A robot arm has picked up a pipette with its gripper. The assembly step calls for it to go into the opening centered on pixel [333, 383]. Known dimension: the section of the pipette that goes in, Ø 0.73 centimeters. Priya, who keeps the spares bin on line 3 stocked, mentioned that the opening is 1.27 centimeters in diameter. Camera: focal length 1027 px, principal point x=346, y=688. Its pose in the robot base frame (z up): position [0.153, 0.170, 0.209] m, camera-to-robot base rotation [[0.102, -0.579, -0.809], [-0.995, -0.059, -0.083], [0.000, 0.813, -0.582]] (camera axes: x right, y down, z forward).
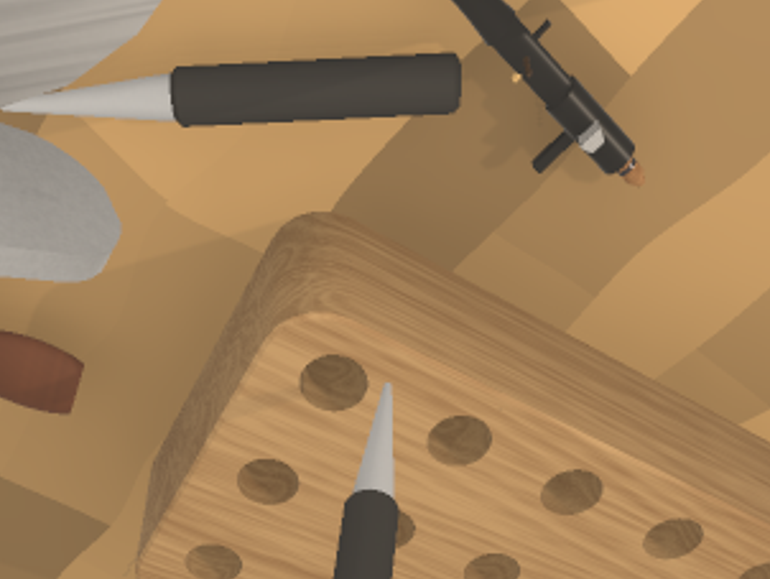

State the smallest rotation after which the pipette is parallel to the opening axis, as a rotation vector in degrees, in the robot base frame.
[6, 2, 0]
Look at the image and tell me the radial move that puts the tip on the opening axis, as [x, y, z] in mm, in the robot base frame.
[-4.1, 9.4, 0.0]
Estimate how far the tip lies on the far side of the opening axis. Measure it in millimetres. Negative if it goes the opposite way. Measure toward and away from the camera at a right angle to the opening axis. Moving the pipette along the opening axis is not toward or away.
-3.0
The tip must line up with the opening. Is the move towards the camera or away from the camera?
Away
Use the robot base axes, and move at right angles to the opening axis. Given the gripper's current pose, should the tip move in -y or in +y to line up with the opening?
+y
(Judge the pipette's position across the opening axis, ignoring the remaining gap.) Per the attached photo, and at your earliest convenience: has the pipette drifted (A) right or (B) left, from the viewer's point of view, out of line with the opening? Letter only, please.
A
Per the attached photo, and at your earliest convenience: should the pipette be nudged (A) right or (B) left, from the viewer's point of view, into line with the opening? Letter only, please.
B
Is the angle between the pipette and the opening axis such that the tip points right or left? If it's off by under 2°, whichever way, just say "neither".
Right
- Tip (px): x=387, y=385
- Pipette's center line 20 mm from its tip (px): x=377, y=462
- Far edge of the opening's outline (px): x=334, y=411
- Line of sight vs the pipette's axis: 39°
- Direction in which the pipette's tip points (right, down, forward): [0.11, -0.82, 0.56]
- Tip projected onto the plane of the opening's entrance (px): x=387, y=369
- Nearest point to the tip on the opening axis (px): x=333, y=399
